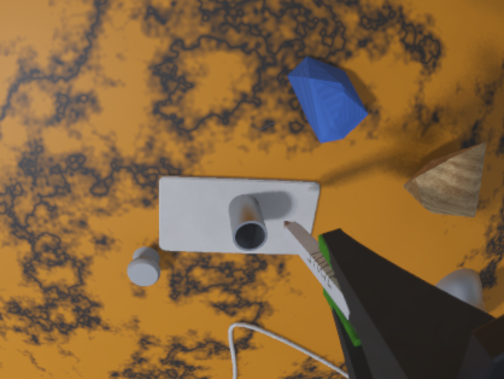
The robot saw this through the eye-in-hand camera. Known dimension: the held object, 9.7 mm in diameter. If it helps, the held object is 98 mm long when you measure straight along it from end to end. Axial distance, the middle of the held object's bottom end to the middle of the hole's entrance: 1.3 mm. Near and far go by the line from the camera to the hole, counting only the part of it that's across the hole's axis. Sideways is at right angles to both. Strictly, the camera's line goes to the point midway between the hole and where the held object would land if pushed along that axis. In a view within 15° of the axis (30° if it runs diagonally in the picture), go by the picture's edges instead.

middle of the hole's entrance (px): (250, 236)
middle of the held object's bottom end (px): (284, 221)
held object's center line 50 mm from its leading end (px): (319, 261)
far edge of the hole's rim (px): (254, 248)
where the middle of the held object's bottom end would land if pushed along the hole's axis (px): (284, 220)
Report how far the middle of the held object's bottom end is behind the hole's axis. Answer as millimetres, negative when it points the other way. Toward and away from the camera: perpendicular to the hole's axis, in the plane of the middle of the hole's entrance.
-3.2
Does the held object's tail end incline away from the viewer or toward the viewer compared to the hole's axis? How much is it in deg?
toward, 11 deg
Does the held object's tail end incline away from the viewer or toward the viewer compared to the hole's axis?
toward
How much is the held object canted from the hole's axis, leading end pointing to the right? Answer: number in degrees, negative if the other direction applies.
-8
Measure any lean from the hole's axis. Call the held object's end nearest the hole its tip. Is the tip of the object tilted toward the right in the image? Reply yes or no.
no
